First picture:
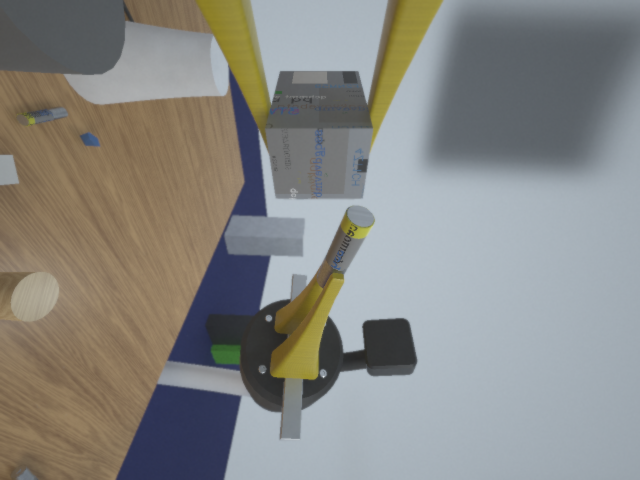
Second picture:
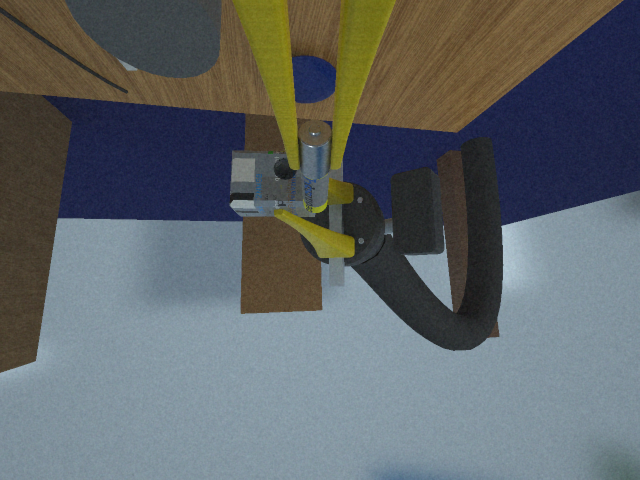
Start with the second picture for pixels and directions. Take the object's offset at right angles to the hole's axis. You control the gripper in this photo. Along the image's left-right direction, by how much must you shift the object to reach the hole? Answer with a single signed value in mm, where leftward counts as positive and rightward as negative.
+13.1 mm

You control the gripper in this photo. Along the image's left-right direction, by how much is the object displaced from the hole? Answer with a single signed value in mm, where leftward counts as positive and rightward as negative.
-13.1 mm

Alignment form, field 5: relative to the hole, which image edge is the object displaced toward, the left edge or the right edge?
Right edge

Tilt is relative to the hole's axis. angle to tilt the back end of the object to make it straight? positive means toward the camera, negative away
+13°

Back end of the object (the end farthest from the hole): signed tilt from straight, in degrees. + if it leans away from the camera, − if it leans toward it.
13°

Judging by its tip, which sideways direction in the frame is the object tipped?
Right

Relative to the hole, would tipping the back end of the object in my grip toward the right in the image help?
Yes

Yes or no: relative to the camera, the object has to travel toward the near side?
No

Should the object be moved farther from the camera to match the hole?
Yes

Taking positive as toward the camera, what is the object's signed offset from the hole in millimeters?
+18.6 mm
